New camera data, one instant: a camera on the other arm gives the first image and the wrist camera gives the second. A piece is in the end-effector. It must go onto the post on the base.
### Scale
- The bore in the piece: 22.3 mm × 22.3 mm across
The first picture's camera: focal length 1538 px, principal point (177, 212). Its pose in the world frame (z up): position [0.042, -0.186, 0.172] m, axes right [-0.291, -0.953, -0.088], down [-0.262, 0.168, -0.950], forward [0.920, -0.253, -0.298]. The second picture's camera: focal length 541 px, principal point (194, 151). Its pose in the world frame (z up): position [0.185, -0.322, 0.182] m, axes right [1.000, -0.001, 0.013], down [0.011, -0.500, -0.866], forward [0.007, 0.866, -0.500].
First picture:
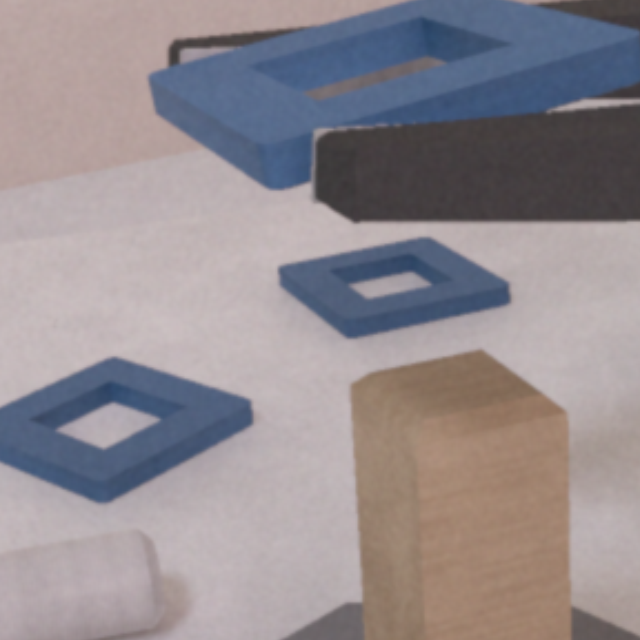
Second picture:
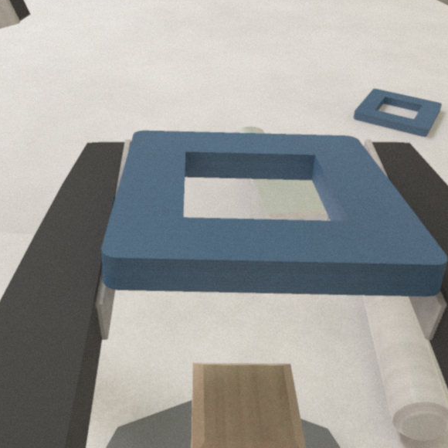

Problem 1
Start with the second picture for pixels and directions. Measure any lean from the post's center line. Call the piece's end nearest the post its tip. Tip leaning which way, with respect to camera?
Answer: Toward the camera.
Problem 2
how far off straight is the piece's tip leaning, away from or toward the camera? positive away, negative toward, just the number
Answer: -7°
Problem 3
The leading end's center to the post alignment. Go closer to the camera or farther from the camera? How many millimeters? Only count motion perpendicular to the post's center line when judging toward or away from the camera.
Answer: 7.5 mm closer
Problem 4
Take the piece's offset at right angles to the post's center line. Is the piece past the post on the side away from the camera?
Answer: Yes
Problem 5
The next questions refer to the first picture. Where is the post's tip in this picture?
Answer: (454, 382)
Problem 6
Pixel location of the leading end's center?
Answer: (381, 98)
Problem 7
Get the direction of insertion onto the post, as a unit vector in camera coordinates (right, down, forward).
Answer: [0.09, 0.95, 0.30]
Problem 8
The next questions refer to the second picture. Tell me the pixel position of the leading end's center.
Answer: (255, 210)
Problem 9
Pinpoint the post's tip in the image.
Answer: (246, 400)
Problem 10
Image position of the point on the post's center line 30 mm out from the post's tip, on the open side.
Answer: (258, 273)
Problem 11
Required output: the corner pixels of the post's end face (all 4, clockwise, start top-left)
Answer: (203, 364), (282, 365), (295, 442), (204, 441)
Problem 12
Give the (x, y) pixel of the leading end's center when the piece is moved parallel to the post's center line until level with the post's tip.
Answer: (242, 364)
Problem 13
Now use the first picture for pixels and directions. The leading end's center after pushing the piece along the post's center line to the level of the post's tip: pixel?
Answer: (396, 395)
